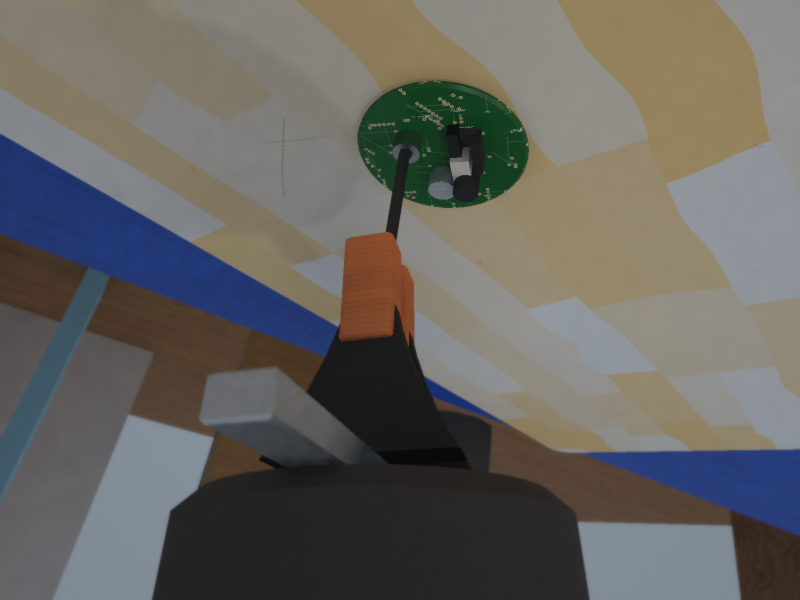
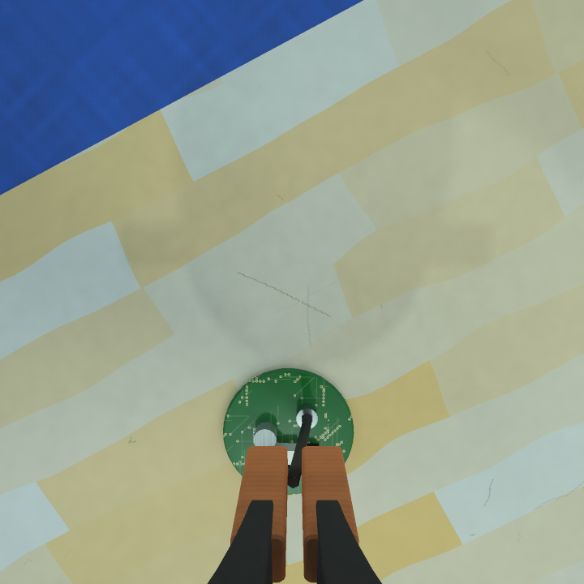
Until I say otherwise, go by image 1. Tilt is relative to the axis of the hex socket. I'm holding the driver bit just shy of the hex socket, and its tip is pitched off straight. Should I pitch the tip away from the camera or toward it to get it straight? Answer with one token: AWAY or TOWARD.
AWAY
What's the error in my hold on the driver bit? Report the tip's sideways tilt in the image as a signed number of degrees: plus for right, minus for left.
-2°
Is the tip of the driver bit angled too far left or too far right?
Too far left
